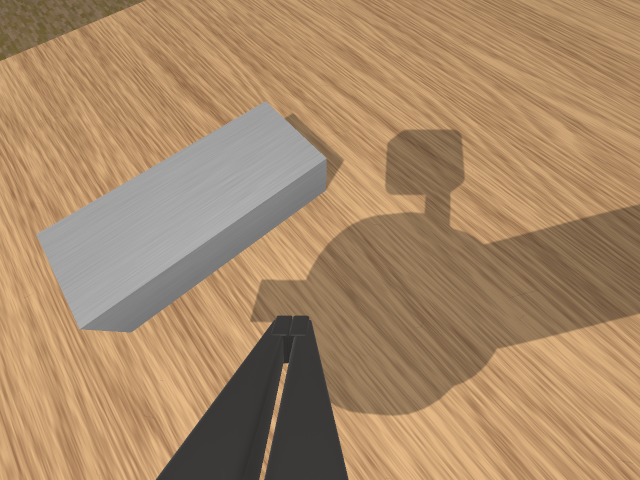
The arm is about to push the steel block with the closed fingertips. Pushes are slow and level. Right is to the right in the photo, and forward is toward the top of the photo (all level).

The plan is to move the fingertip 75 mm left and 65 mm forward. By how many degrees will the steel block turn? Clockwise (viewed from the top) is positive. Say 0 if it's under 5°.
32

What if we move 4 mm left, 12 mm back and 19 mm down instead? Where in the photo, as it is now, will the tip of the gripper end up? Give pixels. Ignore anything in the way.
(288, 354)

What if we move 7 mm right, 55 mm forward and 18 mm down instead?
(310, 237)

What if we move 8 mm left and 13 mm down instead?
(280, 329)

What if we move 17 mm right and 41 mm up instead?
(332, 321)
